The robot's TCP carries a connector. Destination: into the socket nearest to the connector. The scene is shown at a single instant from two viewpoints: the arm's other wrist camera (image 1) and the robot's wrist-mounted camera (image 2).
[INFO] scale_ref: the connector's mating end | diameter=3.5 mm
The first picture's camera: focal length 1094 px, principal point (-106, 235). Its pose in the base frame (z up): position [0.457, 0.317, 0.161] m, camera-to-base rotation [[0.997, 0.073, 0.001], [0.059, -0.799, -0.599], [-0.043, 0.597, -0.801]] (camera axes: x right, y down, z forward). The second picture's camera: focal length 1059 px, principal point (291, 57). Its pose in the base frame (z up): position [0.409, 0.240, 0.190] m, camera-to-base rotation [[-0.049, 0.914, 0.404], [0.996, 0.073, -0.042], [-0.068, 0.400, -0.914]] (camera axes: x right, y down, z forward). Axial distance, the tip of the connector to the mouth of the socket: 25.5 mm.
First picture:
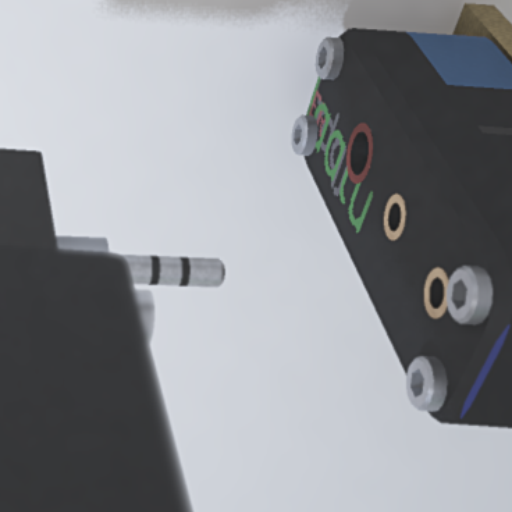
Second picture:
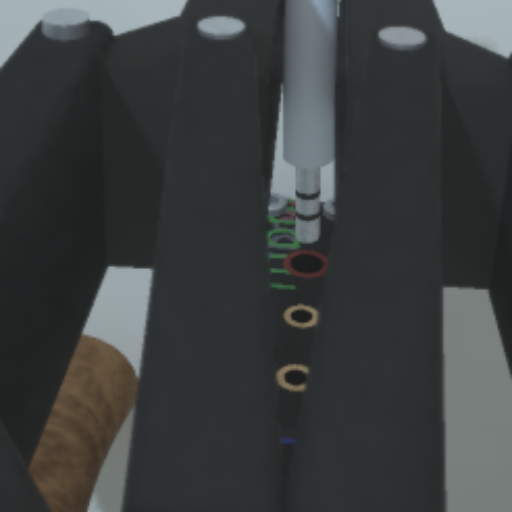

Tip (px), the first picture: (222, 273)
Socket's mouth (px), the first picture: (436, 293)
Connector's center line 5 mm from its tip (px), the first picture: (180, 271)
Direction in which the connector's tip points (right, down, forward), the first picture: [1.00, 0.04, -0.02]
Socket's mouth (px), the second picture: (295, 377)
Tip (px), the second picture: (307, 239)
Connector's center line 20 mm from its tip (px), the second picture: (309, 117)
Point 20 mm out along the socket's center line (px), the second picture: (302, 271)
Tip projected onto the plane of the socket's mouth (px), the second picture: (298, 376)
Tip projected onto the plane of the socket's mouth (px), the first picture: (436, 288)
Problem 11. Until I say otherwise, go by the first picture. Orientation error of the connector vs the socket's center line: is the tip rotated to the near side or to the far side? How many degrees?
Near side, 1°
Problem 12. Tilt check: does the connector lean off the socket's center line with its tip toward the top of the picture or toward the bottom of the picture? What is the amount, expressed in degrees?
Up, 2°
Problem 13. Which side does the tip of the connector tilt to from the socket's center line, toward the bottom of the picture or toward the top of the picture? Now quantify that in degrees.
Up, 2°
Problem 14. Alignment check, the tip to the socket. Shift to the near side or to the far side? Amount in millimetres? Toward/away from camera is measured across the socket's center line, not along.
0 mm
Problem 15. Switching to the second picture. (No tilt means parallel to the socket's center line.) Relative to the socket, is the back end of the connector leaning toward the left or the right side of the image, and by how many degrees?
Toward the left side, 2 degrees
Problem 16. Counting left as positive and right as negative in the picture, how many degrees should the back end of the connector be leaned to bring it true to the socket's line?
-2°
